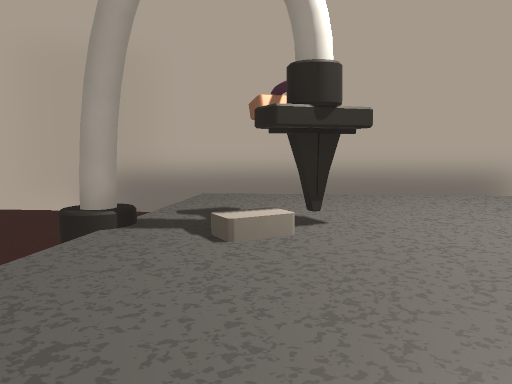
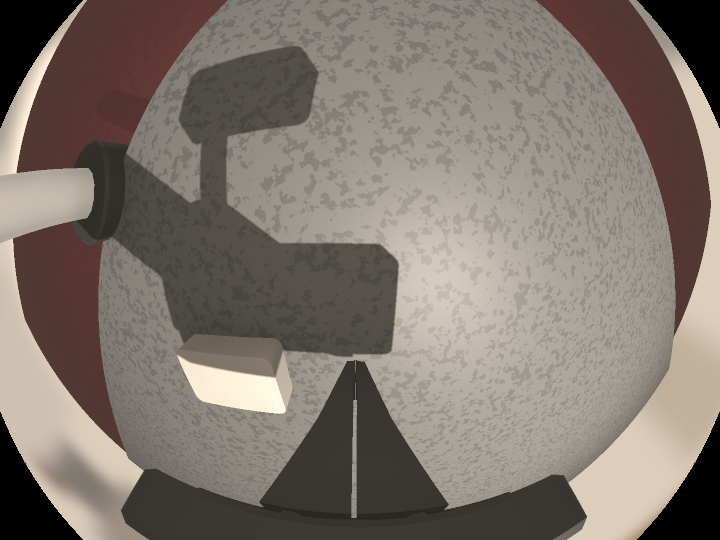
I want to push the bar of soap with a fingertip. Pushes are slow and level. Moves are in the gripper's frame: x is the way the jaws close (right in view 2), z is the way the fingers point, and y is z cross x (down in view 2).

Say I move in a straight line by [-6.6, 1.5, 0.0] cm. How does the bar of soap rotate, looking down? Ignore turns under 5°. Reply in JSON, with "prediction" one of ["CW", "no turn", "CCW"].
{"prediction": "no turn"}

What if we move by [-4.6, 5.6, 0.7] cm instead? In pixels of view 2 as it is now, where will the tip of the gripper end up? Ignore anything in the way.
[294, 413]

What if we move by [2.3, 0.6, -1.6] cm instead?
[395, 394]

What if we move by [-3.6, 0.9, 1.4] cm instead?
[301, 363]

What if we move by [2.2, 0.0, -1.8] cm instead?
[396, 389]
